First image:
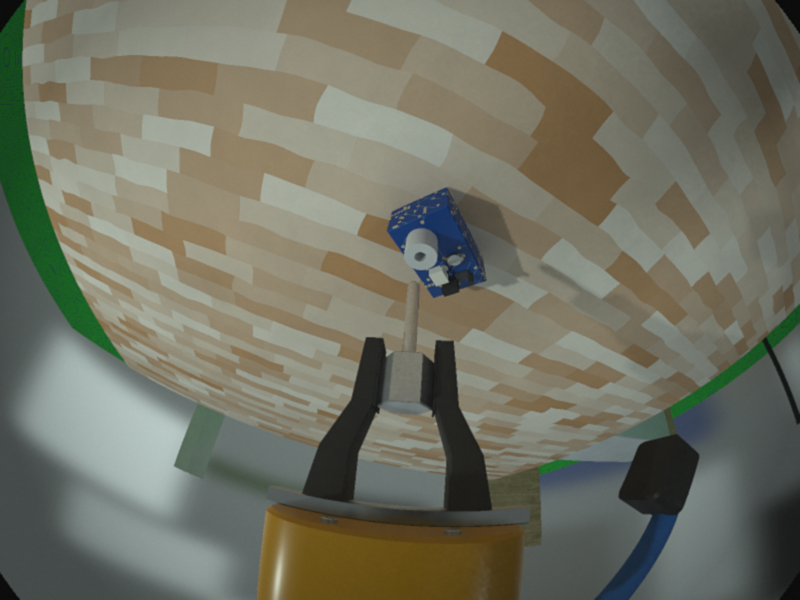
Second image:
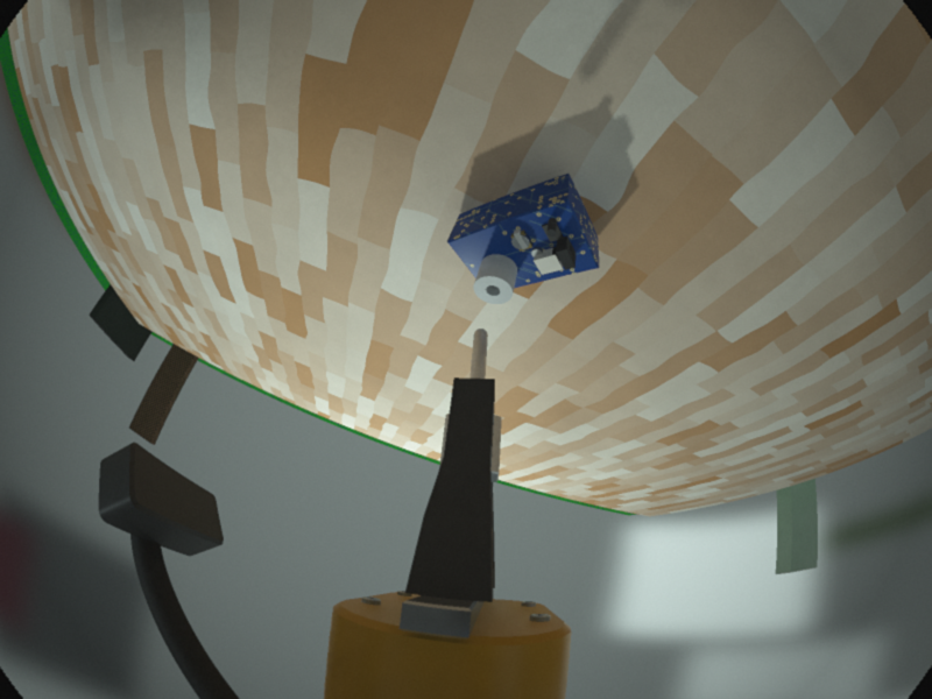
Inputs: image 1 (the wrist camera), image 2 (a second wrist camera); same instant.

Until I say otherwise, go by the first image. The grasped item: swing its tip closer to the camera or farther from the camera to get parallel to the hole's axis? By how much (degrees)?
farther, 9 degrees
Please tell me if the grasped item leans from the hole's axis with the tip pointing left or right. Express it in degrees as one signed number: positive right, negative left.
-2
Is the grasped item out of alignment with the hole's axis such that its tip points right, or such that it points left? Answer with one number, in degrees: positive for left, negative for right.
2
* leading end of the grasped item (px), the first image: [414, 282]
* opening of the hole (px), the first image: [420, 257]
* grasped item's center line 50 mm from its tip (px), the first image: [406, 386]
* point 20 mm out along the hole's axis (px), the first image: [418, 283]
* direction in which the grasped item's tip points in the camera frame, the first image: [0.08, -0.82, 0.57]
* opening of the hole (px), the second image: [492, 290]
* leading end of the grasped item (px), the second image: [481, 330]
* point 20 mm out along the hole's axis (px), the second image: [483, 326]
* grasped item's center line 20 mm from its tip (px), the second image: [478, 372]
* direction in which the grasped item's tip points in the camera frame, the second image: [0.08, -0.82, 0.57]
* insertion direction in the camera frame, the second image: [0.24, -0.82, 0.52]
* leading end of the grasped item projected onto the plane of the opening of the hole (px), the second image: [491, 293]
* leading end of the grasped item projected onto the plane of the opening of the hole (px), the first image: [417, 255]
